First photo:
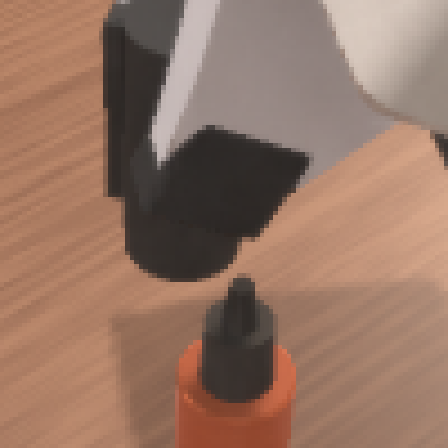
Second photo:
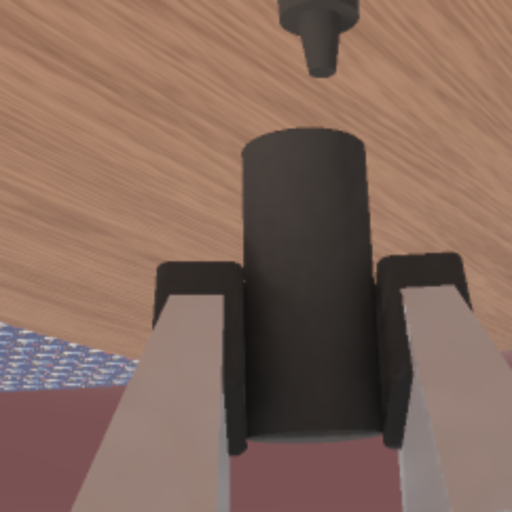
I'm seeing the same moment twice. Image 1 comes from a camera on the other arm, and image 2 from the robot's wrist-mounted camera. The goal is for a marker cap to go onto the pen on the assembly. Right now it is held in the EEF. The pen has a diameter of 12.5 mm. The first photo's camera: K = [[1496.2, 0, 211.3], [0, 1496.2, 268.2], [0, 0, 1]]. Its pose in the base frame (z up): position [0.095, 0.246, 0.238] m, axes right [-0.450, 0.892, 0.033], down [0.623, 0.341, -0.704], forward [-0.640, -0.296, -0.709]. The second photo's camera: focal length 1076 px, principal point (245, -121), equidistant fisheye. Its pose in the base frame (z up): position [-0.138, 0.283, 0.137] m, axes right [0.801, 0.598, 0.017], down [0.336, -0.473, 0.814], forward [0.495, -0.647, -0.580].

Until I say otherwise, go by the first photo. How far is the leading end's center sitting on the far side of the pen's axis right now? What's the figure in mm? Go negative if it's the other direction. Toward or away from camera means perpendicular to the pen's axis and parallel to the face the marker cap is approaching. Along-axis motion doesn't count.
0.6
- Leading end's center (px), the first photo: (182, 242)
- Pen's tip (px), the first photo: (242, 284)
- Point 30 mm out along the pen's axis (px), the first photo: (253, 131)
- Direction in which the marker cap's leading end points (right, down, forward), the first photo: [-0.03, 0.70, 0.71]
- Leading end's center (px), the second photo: (303, 149)
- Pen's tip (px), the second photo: (322, 72)
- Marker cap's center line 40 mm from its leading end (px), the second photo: (314, 434)
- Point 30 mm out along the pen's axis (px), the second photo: (333, 287)
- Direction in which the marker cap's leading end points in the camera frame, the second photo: [-0.02, -0.81, 0.58]
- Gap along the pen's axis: 7.7 mm
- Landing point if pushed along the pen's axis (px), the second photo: (301, 99)
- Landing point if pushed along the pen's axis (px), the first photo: (181, 278)
